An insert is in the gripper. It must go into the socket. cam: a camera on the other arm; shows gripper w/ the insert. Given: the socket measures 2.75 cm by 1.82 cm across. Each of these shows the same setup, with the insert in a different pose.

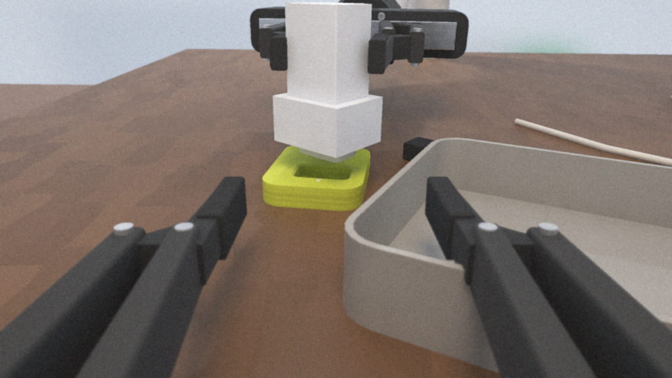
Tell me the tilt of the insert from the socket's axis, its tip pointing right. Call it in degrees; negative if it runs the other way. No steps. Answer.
0.0
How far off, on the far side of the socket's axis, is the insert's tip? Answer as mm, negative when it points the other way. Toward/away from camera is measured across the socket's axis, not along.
0.1
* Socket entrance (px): (323, 171)
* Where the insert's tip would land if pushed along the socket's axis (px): (327, 171)
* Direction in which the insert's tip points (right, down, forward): [-0.01, 0.92, 0.38]

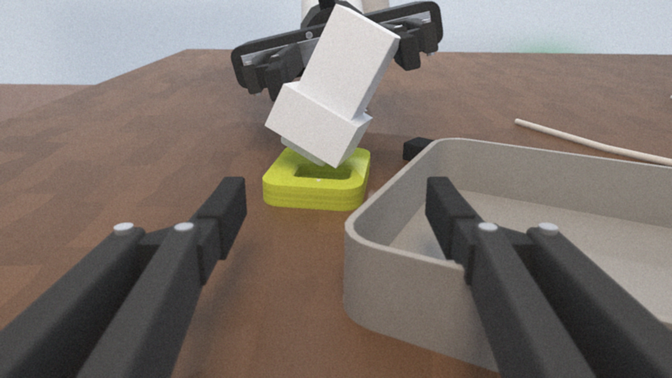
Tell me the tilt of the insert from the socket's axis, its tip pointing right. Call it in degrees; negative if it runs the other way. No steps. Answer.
-25.9
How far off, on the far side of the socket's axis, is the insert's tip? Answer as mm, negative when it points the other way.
5.6
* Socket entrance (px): (323, 171)
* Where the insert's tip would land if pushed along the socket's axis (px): (306, 167)
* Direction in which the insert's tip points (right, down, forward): [-0.45, 0.81, 0.37]

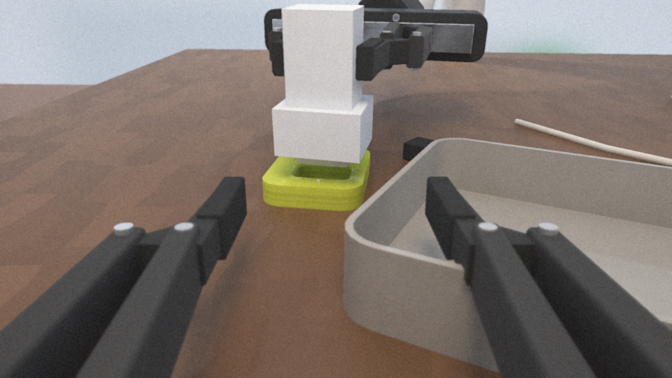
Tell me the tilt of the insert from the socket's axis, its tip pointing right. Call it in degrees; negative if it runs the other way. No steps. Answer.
0.7
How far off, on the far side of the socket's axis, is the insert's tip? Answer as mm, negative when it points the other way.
-5.0
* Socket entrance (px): (323, 171)
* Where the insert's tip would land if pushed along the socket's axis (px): (325, 174)
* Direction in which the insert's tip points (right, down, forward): [0.00, 0.90, 0.43]

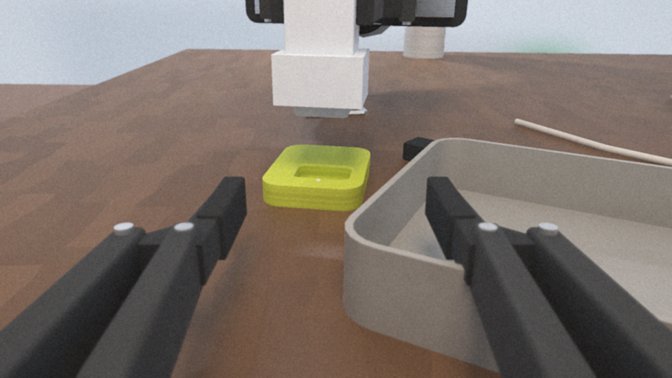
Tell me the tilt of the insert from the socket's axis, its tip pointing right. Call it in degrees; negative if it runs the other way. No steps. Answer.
0.0
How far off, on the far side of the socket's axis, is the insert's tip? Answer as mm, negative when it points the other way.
0.0
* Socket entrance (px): (323, 171)
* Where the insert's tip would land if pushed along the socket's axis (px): (323, 171)
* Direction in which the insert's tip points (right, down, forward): [-0.01, 0.92, 0.38]

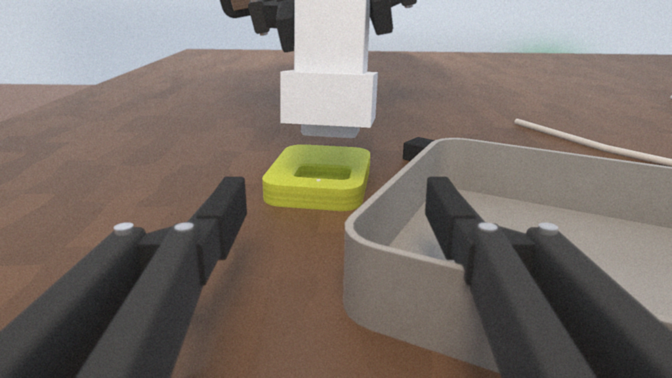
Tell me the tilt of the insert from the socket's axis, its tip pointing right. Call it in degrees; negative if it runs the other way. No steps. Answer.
-1.2
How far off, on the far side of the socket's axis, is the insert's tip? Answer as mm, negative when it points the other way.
-7.0
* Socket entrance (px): (323, 171)
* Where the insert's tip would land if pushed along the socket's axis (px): (330, 176)
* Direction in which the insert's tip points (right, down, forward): [-0.03, 0.96, 0.28]

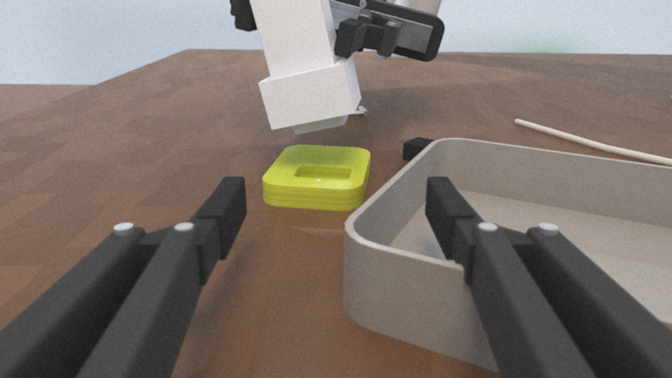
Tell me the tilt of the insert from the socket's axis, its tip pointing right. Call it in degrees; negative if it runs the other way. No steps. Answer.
13.8
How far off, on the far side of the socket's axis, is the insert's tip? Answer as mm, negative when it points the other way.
3.7
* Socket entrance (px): (323, 171)
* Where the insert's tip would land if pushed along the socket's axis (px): (321, 168)
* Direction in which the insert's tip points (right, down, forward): [0.23, 0.91, 0.34]

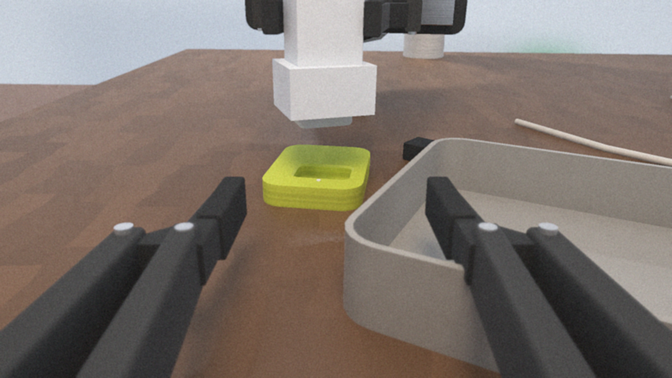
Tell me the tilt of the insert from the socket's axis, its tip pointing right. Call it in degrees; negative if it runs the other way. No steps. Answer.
0.0
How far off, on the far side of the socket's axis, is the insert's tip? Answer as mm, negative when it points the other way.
-0.1
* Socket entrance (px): (323, 171)
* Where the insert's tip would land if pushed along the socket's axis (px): (322, 171)
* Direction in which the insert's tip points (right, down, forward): [-0.01, 0.92, 0.38]

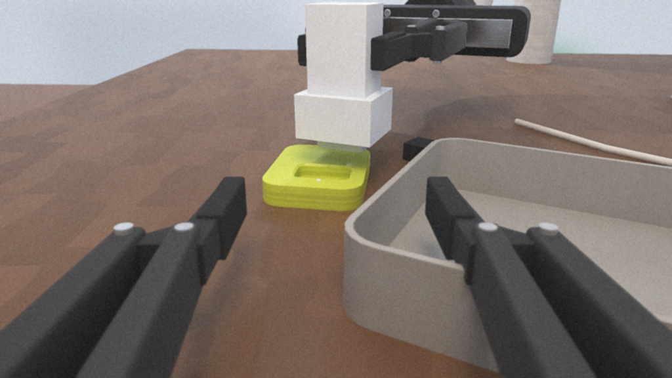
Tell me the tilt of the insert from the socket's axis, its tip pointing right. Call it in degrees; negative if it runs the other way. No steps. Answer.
1.0
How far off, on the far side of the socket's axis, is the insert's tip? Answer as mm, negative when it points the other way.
14.6
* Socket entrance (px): (323, 171)
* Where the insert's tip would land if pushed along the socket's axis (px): (344, 161)
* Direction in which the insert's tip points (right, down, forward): [0.01, 0.92, 0.40]
